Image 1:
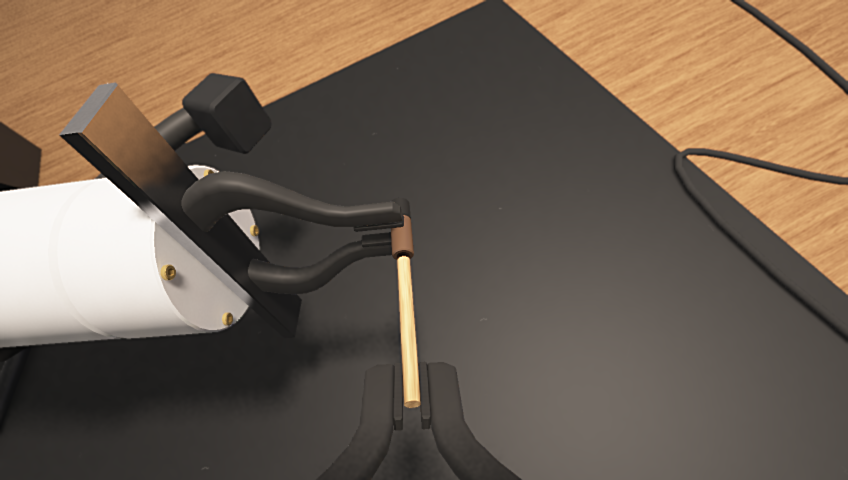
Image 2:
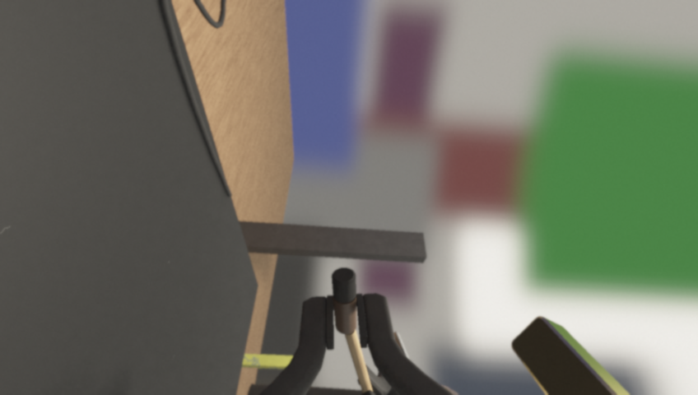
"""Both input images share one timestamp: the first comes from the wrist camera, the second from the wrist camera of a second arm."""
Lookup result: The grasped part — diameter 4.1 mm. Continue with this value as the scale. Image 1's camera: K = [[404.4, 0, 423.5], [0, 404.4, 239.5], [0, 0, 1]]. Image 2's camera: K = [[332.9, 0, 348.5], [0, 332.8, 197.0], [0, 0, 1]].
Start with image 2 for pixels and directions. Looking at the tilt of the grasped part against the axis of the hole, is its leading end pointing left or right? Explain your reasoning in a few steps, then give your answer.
Leading end at (349,329)
30 mm back along its center line: (362,375)
If it were straight, that would be at (351,378)
The difference has a component of 11.5 px right
At about 2.55 px/mm, that's 11.5 / 2.55 = 4.5 mm
Its tail end leans asin(4.5 / 30) = 9° that way, so its leading end points left
Answer: Left
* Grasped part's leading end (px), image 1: (403,260)
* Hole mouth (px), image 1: (403,255)
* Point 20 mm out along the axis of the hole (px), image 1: (406,308)
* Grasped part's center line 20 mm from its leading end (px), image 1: (406,310)
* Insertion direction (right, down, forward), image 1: [-0.09, -0.80, 0.60]
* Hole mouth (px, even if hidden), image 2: (346,325)
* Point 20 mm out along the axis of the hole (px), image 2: (347,359)
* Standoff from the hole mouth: 2.7 mm
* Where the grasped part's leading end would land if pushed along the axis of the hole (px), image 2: (349,324)
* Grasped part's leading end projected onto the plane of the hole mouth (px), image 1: (403,254)
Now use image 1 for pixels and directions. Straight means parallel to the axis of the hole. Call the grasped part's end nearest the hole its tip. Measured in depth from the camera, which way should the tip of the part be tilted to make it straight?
Toward the camera
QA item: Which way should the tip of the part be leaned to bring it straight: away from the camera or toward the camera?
The tip should be leaned 9° toward the camera.
